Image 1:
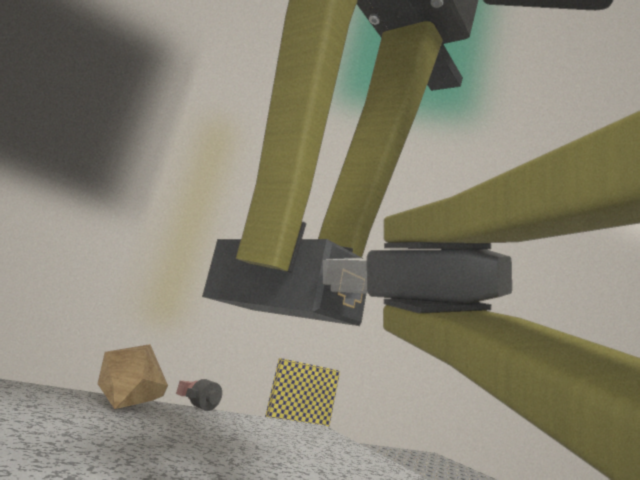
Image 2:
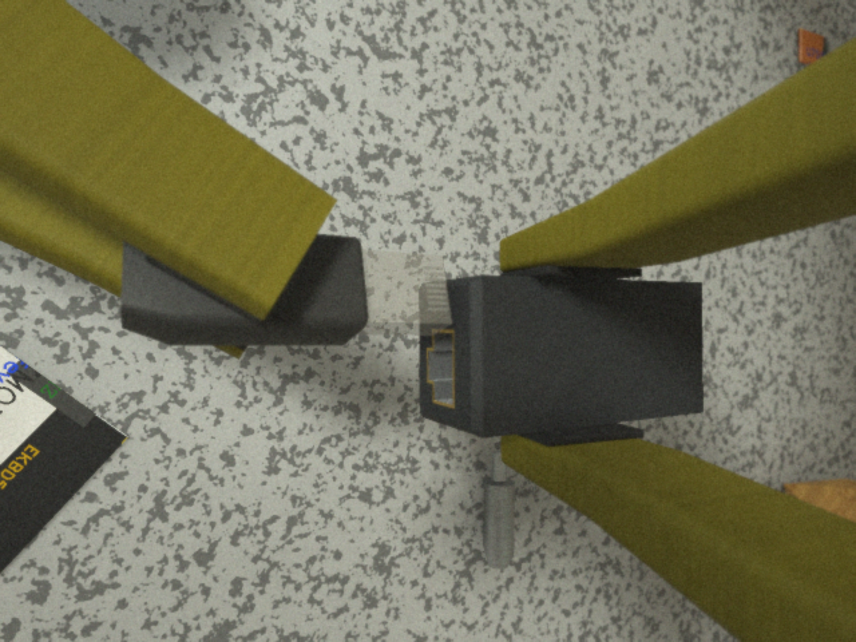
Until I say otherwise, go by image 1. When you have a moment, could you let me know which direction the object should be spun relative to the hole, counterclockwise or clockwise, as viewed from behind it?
Clockwise

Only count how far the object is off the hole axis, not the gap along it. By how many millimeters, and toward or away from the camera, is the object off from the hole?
11.4 mm toward the camera.

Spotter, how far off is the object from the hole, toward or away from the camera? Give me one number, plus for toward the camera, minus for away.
+11.4 mm

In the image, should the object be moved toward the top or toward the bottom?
Bottom

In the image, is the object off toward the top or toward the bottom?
Top

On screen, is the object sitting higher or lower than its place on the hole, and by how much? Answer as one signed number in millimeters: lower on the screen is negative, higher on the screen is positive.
+4.2 mm
